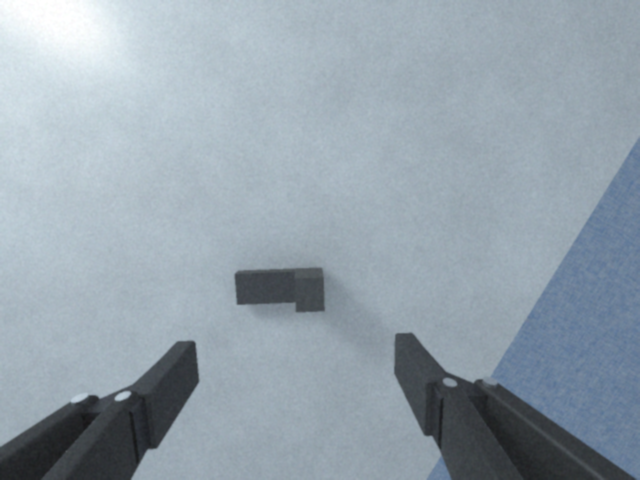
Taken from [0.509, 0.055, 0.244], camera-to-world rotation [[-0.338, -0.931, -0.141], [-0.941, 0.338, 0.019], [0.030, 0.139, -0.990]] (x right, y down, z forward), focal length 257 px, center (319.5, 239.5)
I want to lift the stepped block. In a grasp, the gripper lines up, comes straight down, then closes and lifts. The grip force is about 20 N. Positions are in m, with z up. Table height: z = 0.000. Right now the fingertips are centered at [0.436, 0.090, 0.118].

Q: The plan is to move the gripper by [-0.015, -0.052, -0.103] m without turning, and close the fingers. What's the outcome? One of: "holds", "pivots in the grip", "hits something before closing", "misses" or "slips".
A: hits something before closing

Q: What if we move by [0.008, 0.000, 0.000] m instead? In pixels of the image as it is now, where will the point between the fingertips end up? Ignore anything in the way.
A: [291, 344]

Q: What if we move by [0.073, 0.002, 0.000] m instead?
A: [240, 229]

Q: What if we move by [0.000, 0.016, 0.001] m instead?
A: [268, 367]

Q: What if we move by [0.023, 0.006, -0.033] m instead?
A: [279, 299]
